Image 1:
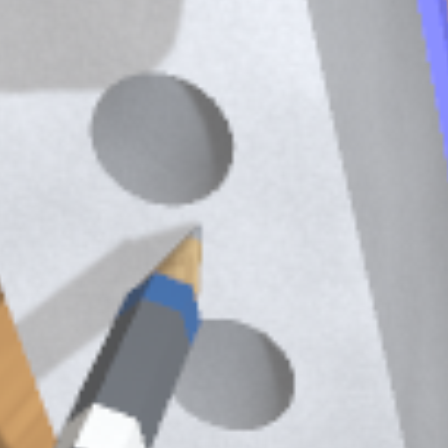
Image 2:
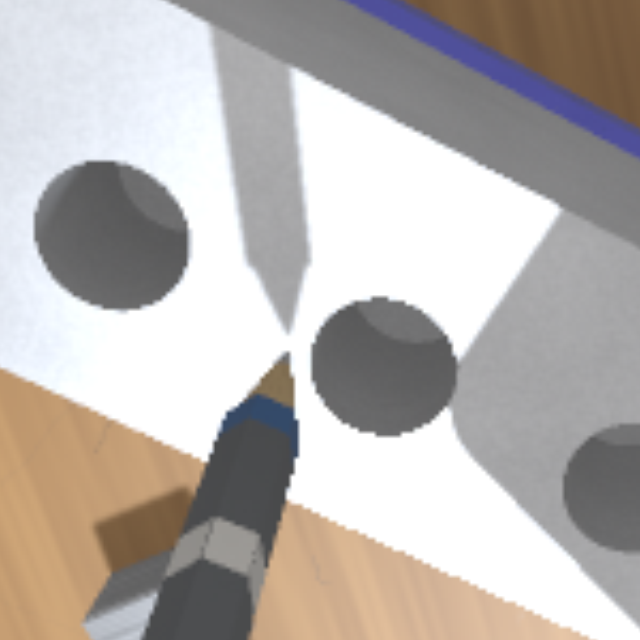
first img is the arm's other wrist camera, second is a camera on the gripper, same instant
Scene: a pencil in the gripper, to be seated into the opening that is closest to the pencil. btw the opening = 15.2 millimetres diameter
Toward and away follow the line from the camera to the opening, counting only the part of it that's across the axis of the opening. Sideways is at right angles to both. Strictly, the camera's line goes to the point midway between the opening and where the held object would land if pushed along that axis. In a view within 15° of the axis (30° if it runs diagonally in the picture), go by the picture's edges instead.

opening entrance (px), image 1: (161, 140)
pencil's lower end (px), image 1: (199, 228)
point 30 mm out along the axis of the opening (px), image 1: (63, 306)
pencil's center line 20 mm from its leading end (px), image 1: (155, 326)
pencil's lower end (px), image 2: (287, 354)
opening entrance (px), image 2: (383, 368)
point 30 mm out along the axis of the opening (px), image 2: (343, 480)
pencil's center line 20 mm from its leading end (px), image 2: (257, 446)
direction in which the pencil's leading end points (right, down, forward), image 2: [-0.06, -0.52, 0.85]
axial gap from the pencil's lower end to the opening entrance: 2.2 mm
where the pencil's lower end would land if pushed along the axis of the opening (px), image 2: (290, 347)
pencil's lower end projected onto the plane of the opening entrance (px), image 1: (205, 217)

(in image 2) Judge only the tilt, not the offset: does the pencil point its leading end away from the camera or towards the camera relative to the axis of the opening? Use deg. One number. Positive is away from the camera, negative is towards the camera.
-5

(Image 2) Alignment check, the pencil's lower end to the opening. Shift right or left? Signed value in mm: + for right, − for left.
9.3

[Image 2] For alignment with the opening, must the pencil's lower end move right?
yes

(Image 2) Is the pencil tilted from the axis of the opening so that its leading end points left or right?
left

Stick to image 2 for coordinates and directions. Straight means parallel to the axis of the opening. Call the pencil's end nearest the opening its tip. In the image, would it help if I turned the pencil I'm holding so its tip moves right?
Yes

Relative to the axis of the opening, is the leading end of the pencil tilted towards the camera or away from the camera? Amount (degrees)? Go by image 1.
away, 6 degrees

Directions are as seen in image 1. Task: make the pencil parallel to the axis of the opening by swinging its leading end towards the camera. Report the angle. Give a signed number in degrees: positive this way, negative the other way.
6
